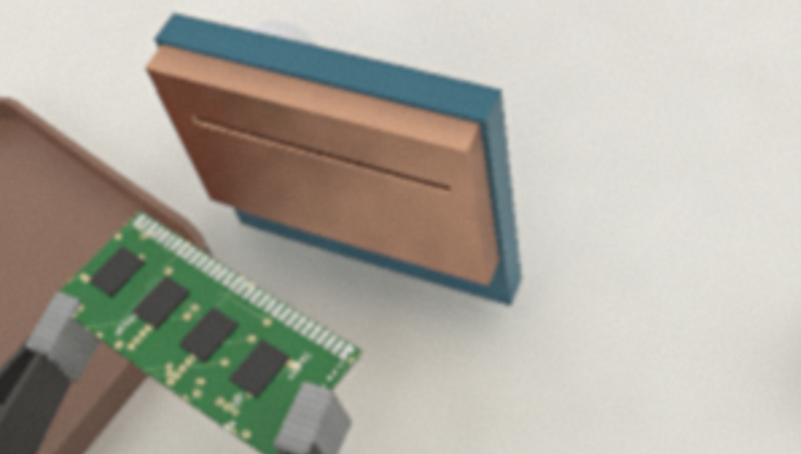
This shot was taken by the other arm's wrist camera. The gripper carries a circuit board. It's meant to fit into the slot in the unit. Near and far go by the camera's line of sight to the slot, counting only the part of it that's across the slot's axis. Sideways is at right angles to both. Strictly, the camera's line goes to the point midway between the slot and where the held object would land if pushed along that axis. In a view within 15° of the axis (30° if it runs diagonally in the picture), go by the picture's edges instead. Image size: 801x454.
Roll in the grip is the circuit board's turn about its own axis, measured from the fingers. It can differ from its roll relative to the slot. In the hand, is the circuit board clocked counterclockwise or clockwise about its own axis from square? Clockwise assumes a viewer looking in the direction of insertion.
clockwise

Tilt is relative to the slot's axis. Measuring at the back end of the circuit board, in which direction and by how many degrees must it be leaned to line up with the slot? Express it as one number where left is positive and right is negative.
-13.1°

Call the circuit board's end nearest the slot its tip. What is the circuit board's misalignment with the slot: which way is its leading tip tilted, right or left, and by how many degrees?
Right, 13.1 degrees

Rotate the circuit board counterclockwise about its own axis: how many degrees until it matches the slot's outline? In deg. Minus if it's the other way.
4.0

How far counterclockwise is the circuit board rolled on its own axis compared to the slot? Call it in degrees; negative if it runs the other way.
-4.0

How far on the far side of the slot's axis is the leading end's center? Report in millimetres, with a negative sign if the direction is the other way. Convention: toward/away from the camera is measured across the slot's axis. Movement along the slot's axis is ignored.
11.4

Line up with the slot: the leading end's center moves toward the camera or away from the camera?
toward

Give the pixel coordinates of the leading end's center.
[243, 278]

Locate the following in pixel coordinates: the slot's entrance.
[314, 152]

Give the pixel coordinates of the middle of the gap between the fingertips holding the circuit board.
[195, 354]

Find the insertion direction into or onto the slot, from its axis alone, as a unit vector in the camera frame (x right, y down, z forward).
[0.30, -0.77, 0.56]

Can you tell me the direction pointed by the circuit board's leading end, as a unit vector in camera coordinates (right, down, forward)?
[0.47, -0.63, 0.62]

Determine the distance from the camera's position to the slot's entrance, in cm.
22.5 cm

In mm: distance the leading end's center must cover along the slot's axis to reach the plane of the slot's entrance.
29.4 mm

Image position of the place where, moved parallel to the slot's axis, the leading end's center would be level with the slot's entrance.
[302, 173]
